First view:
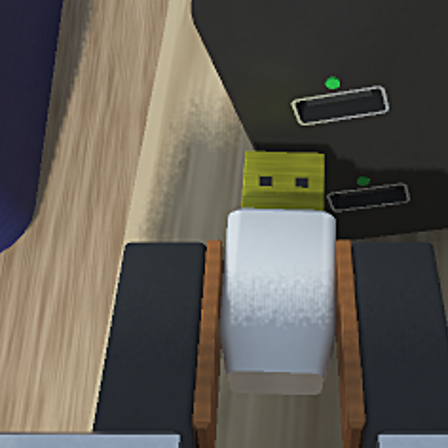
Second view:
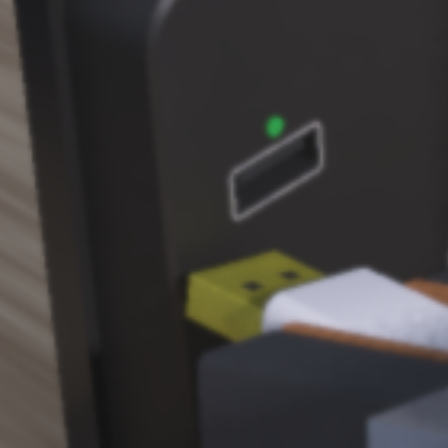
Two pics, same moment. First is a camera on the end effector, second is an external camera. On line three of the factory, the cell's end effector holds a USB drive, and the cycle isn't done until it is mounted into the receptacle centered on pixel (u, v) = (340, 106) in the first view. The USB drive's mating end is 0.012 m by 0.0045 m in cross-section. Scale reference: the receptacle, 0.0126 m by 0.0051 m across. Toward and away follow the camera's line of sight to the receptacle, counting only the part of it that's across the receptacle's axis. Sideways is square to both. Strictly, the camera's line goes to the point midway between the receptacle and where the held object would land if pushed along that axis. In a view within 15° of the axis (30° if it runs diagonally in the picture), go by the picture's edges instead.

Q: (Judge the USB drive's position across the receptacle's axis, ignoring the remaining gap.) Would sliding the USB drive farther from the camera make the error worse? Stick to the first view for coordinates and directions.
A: Yes
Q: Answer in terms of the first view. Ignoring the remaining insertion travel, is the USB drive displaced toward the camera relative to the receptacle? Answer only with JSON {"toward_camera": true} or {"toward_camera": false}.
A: {"toward_camera": false}
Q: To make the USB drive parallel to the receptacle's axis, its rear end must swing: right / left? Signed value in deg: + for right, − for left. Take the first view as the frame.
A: 1
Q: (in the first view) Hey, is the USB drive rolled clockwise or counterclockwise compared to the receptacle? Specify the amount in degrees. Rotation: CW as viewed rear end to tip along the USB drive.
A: clockwise, 15°
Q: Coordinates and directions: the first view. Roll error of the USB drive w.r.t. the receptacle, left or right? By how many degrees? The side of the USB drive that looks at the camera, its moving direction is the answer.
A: right, 15°
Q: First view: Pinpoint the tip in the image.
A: (284, 159)
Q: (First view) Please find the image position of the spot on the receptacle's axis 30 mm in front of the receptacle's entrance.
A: (346, 291)
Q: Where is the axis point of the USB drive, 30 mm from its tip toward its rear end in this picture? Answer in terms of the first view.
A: (277, 339)
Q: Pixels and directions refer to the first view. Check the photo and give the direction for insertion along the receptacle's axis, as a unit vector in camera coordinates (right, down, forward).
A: [0.01, -0.86, 0.51]
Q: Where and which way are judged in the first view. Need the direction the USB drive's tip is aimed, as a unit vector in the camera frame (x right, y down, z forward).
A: [0.04, -0.85, 0.52]
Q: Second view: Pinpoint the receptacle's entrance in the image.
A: (277, 170)
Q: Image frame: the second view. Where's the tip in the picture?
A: (230, 282)
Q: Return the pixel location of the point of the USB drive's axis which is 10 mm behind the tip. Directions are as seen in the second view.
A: (298, 316)
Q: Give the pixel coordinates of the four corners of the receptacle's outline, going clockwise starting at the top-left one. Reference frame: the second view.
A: (231, 175), (317, 124), (320, 166), (235, 217)
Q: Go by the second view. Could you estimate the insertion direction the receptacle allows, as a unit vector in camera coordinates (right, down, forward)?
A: [-0.74, -0.20, 0.65]
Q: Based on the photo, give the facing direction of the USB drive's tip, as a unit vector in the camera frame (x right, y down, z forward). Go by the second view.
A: [-0.72, -0.19, 0.67]
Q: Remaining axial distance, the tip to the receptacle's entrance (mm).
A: 2.6 mm
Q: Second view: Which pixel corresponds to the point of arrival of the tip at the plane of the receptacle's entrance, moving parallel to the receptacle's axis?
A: (212, 273)
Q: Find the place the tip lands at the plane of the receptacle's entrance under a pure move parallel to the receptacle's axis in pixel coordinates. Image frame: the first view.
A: (285, 146)
